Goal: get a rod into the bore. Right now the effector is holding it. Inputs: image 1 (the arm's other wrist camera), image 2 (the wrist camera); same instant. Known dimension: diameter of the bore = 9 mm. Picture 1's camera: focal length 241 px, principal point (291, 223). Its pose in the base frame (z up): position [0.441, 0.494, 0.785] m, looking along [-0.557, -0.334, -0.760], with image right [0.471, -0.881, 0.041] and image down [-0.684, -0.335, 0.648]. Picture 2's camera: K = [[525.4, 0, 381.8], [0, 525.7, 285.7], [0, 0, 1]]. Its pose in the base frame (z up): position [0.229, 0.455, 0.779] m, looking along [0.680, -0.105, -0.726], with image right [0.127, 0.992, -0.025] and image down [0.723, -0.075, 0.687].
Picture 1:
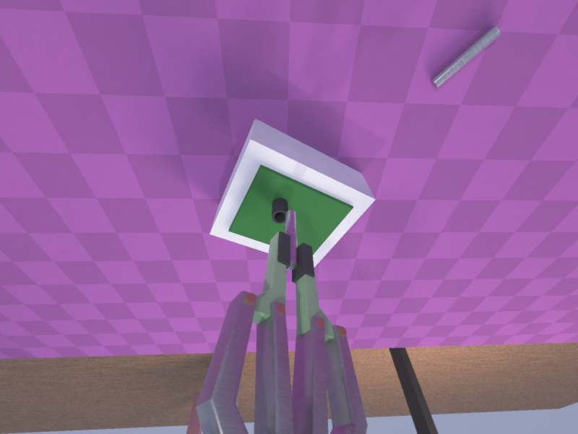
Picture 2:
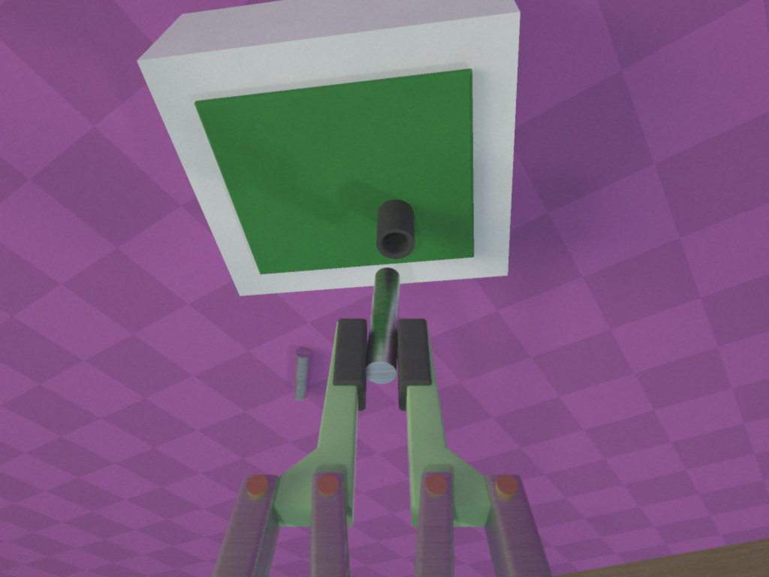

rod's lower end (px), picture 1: (290, 214)
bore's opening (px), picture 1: (280, 217)
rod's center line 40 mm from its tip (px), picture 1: (290, 260)
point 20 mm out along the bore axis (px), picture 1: (280, 235)
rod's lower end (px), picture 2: (387, 277)
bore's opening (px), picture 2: (395, 244)
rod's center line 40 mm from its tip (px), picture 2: (381, 362)
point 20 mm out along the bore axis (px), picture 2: (395, 285)
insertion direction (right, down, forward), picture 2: [0.02, -0.69, 0.73]
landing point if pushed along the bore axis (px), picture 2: (387, 267)
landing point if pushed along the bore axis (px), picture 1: (290, 209)
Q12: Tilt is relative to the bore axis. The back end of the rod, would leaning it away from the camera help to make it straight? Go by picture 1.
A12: No
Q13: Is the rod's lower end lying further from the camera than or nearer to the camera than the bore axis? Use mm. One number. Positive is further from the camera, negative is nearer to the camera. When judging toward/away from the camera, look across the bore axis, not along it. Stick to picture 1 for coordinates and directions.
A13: -7
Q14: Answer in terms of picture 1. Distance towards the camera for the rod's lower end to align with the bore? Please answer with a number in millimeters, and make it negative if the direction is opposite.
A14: -7
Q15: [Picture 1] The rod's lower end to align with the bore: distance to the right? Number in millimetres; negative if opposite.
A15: -8
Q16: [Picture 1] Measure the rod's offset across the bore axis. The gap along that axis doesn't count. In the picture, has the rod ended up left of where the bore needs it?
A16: No
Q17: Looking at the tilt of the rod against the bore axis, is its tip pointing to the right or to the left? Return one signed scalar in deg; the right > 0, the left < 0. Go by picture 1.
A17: 3
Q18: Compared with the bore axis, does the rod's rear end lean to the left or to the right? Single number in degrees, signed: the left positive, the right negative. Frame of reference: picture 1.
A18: 3
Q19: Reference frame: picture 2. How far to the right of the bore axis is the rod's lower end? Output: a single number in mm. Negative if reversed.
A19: -2
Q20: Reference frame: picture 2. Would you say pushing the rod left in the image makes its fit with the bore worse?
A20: Yes
